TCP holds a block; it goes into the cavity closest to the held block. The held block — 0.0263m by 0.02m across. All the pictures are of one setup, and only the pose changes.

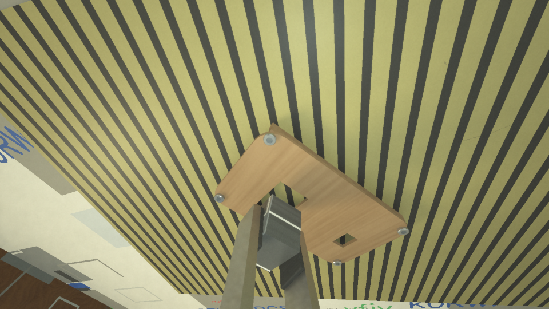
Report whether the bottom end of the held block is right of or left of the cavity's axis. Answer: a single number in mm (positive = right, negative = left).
-3.2
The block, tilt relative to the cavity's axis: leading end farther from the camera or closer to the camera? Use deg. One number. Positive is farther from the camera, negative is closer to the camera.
+1
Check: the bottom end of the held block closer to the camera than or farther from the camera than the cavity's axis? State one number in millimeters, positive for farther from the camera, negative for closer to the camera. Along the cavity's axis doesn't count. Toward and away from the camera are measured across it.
-2.0
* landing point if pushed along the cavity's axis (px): [276, 199]

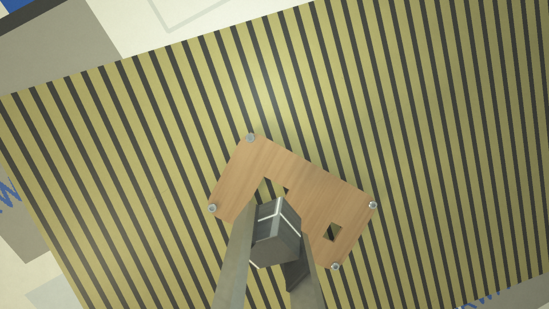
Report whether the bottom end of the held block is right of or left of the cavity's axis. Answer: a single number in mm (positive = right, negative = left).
+1.9
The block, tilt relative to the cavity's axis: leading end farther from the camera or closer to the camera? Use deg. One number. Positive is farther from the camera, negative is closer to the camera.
-23
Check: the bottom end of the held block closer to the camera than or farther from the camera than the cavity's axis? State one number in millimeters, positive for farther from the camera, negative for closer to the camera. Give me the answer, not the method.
-2.0
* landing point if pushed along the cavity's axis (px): [269, 196]

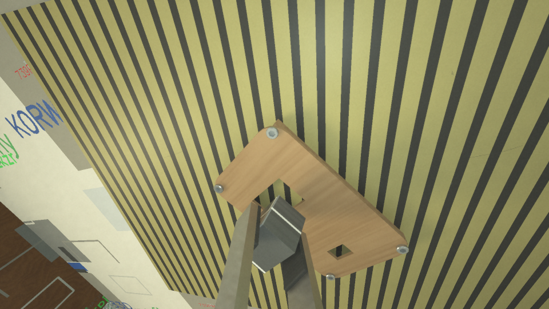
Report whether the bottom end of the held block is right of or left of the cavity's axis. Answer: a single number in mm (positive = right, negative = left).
+3.8
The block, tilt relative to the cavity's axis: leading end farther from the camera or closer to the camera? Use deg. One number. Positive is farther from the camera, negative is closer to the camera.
+4
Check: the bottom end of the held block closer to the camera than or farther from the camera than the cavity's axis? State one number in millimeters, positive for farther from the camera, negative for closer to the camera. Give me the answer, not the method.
+1.4
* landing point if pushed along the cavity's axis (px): [282, 204]

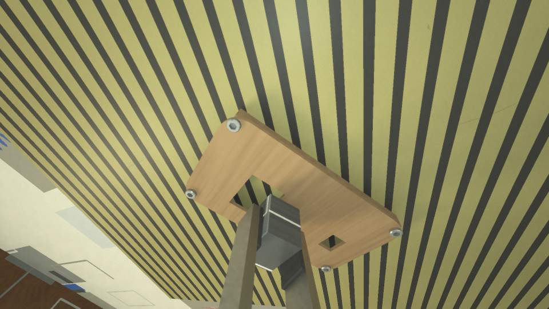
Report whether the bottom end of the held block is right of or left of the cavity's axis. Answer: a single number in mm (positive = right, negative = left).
+11.5
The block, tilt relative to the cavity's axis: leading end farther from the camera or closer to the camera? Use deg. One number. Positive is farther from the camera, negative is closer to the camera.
+2
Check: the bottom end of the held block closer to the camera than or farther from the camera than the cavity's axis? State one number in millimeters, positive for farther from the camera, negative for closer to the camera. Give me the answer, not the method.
+6.5
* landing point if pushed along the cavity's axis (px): [272, 210]

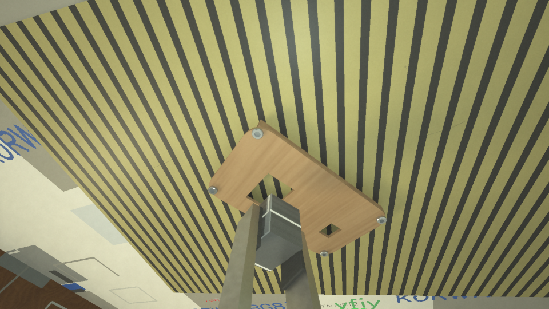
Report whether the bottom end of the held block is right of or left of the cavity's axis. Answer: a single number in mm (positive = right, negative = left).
+3.4
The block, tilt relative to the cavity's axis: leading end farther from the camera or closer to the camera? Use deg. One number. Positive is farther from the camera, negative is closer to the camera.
+1
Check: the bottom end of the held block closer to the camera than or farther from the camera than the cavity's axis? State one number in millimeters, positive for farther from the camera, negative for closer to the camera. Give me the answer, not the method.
-5.7
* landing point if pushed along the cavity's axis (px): [275, 188]
